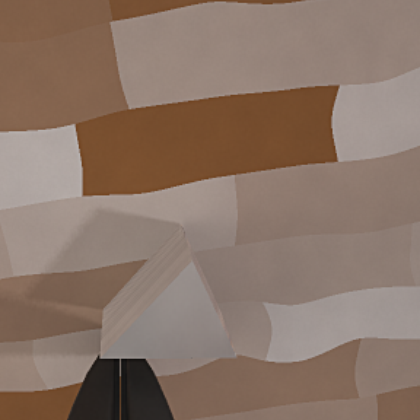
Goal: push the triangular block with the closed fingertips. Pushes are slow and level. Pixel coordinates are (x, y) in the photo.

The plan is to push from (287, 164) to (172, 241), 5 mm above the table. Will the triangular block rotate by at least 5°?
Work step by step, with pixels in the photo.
In the photo, it goes mostly left.
The center of mass is at (171, 303). Projected to the push's height, it's at (168, 288).
The push's line passes above the center of mass.
Pushing left, above the center of mass, turns it counterclockwise.
Answer: Yes.
